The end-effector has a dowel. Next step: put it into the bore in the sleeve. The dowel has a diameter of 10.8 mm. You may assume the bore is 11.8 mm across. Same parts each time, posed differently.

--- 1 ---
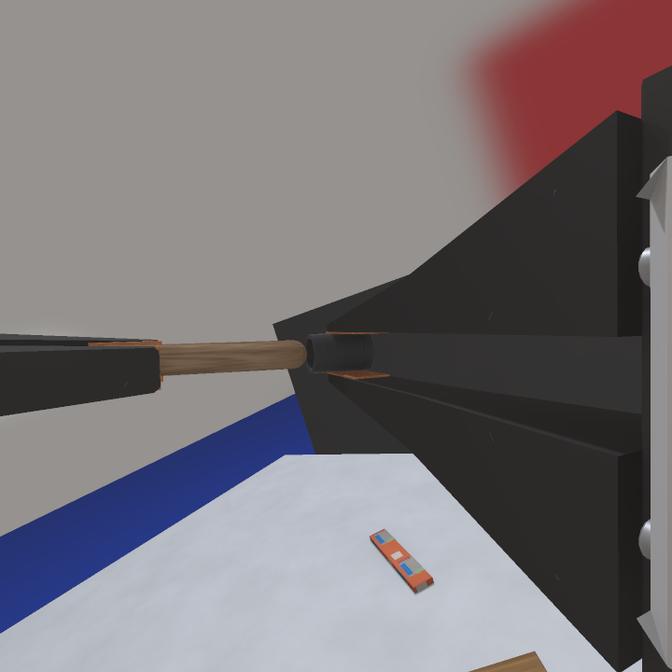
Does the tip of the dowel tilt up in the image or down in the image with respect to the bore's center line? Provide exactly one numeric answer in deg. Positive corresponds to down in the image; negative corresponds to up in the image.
0

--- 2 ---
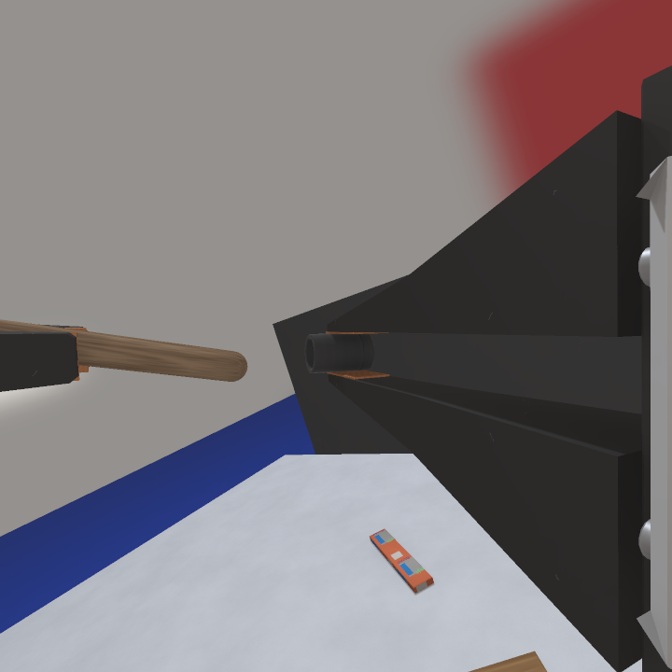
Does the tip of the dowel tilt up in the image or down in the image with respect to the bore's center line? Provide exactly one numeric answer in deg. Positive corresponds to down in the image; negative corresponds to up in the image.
10
